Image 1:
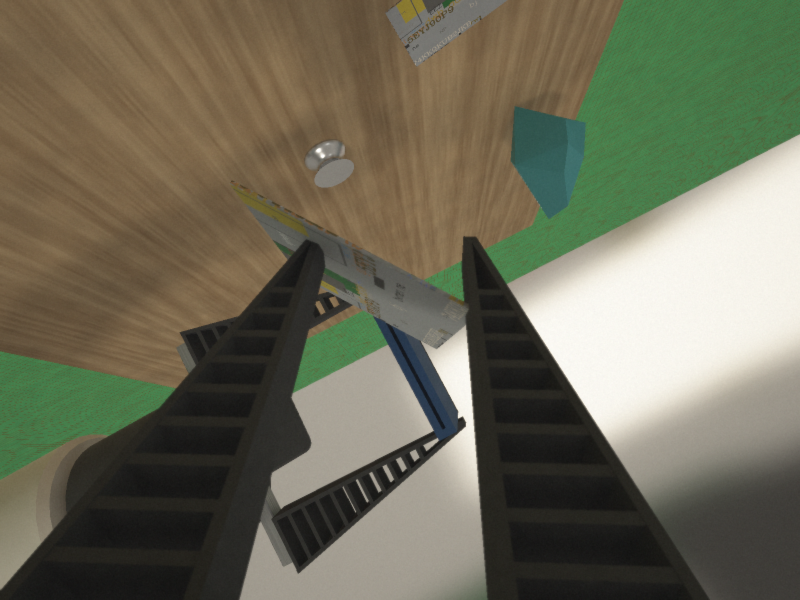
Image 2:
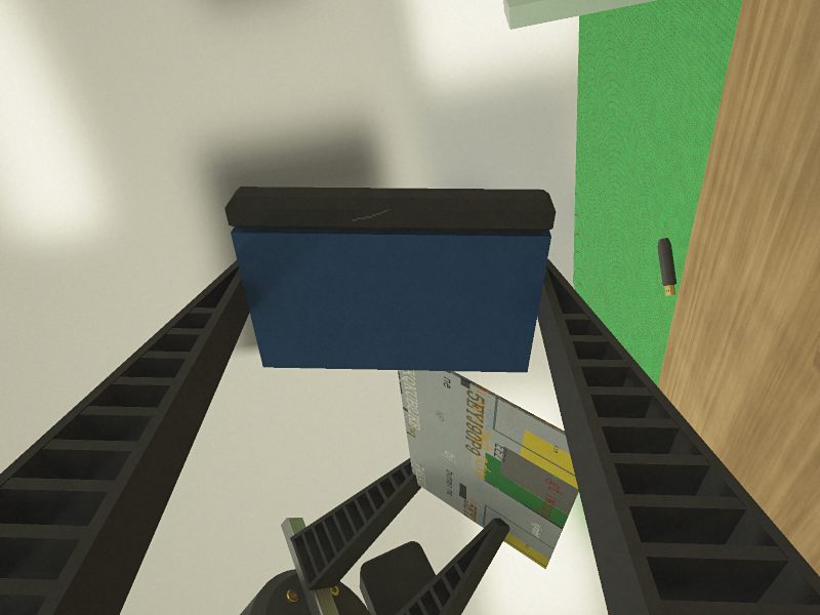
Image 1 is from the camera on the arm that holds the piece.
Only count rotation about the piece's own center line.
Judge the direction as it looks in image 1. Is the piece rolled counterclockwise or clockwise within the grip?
Clockwise
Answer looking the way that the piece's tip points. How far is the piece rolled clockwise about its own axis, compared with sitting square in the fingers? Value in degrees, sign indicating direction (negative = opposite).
27
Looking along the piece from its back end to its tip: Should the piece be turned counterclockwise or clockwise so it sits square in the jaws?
Counterclockwise
